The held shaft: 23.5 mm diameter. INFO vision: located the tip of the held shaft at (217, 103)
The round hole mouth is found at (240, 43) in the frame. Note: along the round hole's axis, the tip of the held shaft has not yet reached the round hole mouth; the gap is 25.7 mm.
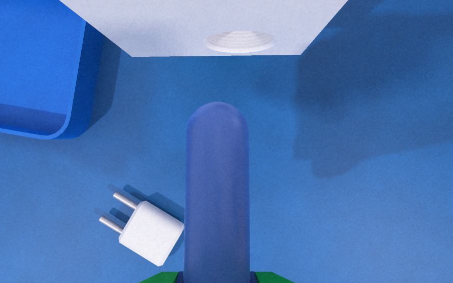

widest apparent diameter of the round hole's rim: 68 px
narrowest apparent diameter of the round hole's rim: 20 px
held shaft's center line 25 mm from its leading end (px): (217, 169)
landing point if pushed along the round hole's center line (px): (217, 35)
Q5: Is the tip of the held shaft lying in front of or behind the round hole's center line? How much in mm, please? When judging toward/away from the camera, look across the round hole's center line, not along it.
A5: in front, 10.4 mm
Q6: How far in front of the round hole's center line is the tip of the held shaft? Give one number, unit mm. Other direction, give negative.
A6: 10.4
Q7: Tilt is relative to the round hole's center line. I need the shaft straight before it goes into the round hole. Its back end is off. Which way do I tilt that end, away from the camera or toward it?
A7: Away from the camera.
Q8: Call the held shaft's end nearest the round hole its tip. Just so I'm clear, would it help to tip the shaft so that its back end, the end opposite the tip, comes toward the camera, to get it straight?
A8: No
